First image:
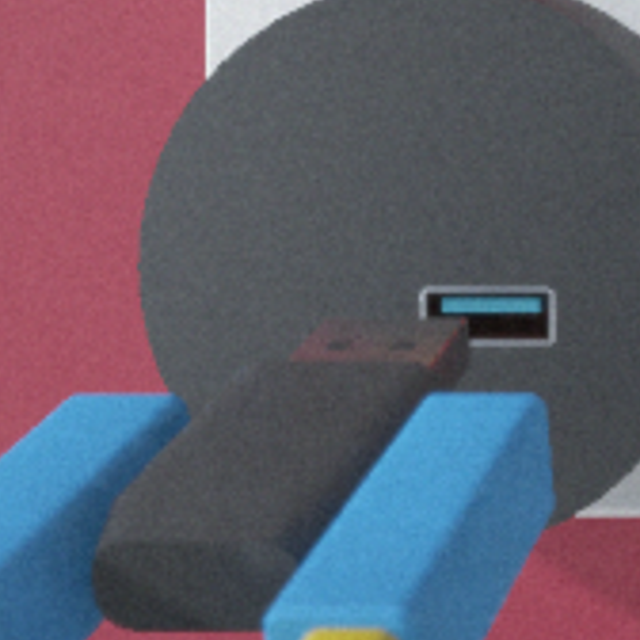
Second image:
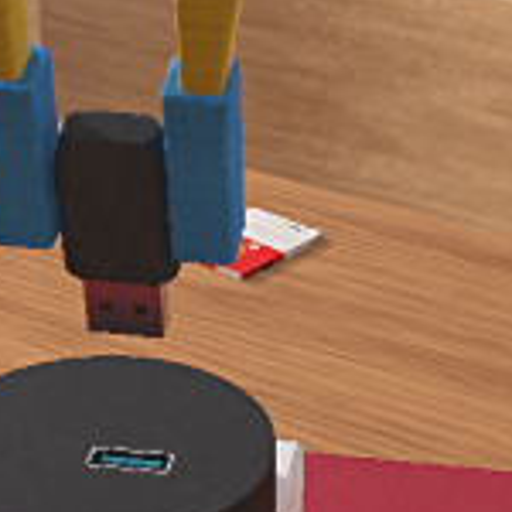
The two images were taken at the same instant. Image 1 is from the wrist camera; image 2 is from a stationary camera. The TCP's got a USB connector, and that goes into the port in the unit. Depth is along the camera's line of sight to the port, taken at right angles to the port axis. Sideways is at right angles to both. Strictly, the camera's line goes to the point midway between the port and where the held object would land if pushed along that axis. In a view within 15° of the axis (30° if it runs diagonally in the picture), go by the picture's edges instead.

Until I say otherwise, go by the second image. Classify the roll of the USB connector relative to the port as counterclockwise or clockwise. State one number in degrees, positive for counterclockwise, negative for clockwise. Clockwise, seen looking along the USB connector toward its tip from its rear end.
0
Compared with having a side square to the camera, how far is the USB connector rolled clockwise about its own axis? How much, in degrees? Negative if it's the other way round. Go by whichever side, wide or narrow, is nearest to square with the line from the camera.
16
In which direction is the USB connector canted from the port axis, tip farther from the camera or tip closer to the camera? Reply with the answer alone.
Farther
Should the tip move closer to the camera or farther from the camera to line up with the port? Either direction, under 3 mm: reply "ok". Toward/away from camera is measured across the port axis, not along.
ok
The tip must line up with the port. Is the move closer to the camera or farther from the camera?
Closer
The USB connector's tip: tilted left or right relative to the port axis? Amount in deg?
Right, 2 degrees
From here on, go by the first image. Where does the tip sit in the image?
[399, 340]
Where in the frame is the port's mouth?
[487, 316]
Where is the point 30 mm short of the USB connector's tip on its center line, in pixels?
[245, 527]
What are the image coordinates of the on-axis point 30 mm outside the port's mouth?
[364, 387]
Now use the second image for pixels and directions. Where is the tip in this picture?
[128, 326]
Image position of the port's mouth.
[130, 459]
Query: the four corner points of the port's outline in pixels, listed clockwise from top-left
[95, 448], [171, 455], [165, 471], [88, 464]
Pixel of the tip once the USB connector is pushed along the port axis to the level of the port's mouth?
[133, 452]
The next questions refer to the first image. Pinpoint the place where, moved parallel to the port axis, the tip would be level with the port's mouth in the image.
[487, 293]
